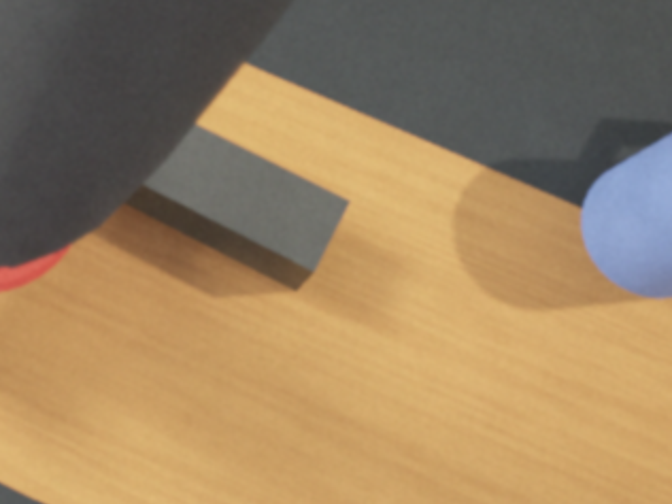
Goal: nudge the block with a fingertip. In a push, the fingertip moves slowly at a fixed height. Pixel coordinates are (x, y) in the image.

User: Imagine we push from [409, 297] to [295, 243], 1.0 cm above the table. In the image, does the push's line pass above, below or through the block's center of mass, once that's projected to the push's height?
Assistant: Through it

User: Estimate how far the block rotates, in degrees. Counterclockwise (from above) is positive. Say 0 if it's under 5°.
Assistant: 0
